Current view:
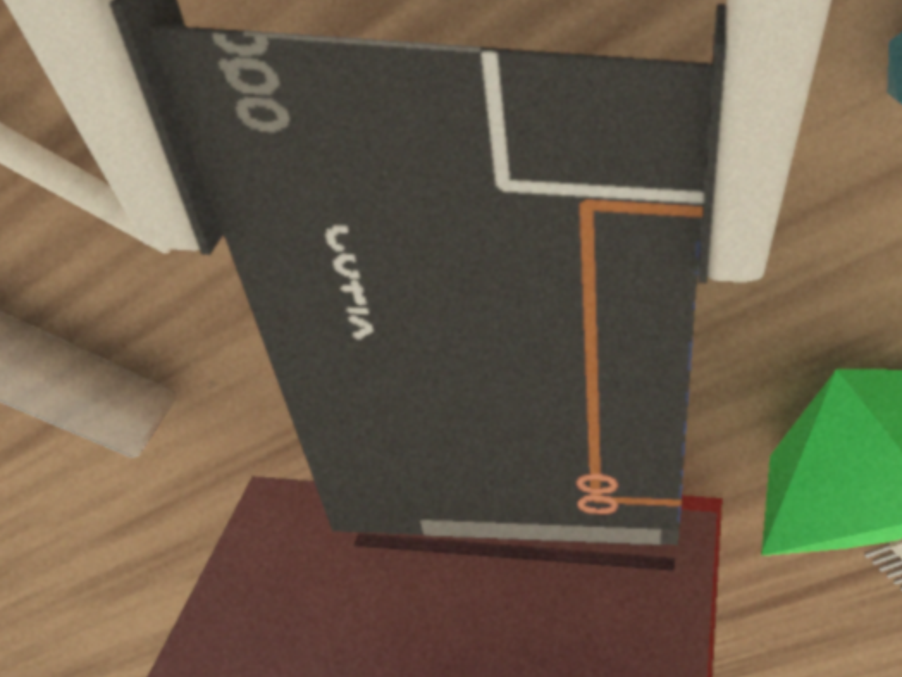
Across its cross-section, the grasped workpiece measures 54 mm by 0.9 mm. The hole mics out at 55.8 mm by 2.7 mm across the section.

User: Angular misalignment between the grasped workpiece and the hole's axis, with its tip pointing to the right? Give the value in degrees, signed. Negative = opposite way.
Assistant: 1
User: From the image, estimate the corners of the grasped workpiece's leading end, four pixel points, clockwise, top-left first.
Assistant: (343, 527), (669, 540), (669, 545), (341, 532)
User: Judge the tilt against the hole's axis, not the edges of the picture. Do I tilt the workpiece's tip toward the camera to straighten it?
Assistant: Yes.
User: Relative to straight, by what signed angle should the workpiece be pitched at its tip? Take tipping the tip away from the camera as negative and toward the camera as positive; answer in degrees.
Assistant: +2°
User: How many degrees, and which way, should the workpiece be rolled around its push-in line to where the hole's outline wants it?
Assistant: 3° clockwise.
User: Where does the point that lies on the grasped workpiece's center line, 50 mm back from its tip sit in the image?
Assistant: (474, 310)
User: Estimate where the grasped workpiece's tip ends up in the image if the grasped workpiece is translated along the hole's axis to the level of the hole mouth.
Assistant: (514, 591)
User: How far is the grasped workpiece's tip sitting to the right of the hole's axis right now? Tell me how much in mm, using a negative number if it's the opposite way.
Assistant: -1.0
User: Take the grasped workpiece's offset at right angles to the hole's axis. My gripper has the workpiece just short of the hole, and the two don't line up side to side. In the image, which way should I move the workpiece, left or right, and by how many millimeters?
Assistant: Right, 1.0 mm
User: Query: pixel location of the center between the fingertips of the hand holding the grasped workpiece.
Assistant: (466, 244)
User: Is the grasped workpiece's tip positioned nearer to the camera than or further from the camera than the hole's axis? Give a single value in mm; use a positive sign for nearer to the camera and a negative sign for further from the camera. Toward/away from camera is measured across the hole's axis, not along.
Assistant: 7.7
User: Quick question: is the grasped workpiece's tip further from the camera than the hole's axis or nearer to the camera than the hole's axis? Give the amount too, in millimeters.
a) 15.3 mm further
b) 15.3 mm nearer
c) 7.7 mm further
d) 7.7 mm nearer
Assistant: d
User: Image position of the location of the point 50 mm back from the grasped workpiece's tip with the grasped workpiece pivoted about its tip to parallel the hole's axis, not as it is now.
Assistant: (477, 302)
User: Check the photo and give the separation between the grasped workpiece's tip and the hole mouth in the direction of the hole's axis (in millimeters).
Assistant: 16.0 mm
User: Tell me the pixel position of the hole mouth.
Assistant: (515, 552)
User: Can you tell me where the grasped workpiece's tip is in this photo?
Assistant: (507, 536)
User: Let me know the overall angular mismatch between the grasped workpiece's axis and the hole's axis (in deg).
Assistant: 2°
